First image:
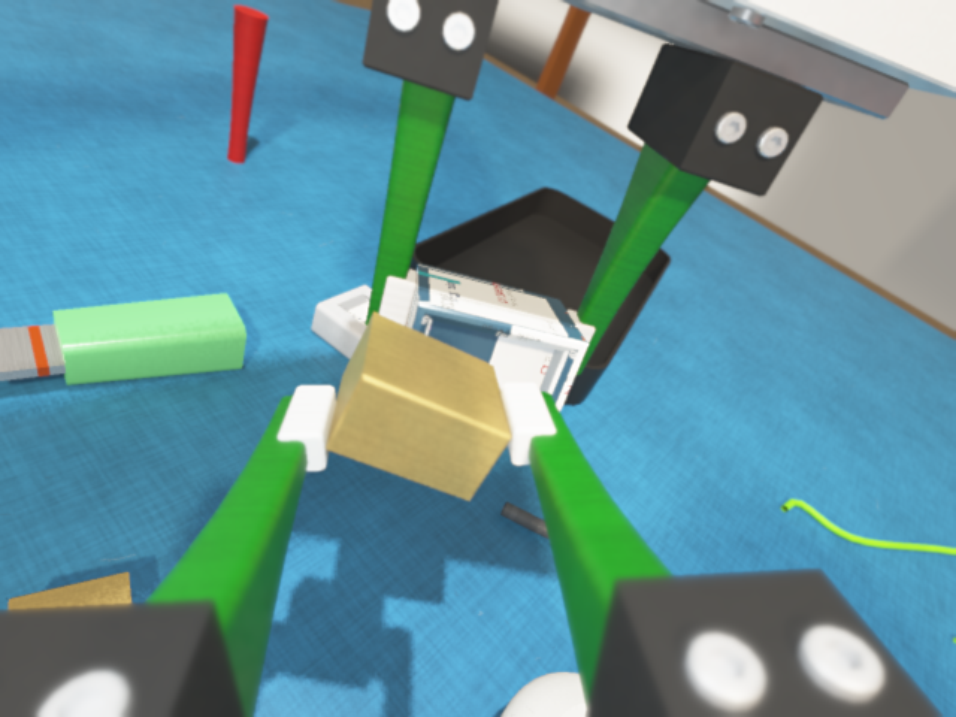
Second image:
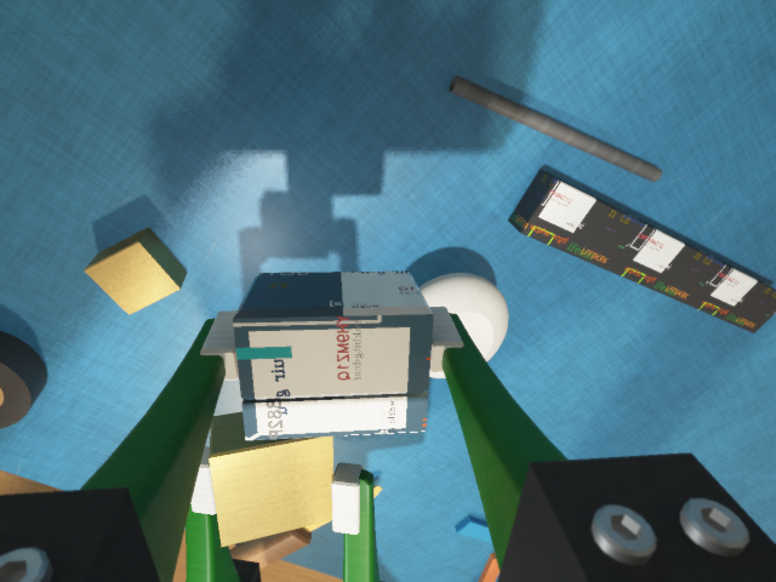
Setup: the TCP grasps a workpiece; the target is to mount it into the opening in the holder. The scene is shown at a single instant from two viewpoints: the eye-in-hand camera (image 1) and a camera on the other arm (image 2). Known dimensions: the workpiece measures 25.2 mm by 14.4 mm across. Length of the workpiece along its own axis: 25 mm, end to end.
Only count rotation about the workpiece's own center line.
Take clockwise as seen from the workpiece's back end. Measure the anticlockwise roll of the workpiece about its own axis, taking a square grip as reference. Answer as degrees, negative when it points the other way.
-27
